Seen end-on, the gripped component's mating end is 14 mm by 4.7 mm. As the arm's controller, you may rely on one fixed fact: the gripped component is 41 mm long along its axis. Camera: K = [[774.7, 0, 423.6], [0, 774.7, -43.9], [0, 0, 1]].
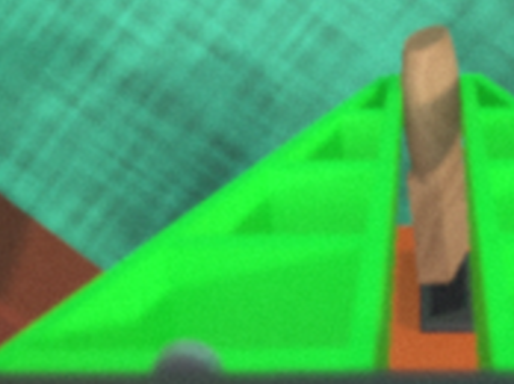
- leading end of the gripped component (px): [447, 261]
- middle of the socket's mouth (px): [447, 284]
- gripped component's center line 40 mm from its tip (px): [426, 43]
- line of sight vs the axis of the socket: 51°
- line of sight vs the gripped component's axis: 54°
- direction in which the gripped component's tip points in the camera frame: [0.09, 0.97, 0.24]
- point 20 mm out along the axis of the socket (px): [447, 185]
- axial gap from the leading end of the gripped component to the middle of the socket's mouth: 7 mm
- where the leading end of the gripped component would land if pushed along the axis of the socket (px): [447, 295]
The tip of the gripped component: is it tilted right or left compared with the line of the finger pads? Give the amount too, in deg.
right, 5°
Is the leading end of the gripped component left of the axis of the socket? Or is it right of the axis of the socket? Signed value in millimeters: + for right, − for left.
0
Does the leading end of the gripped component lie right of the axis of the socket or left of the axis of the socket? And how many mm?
0 mm
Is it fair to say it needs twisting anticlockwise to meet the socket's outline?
Yes
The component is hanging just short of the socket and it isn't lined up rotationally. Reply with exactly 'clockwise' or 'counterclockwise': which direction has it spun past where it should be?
clockwise
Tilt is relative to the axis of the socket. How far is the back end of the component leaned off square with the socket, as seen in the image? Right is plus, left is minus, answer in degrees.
-5°
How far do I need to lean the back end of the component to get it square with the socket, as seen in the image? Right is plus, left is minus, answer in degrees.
5°
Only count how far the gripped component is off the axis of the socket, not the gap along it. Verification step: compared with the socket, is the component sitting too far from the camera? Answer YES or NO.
NO
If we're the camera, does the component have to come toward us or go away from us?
away from us
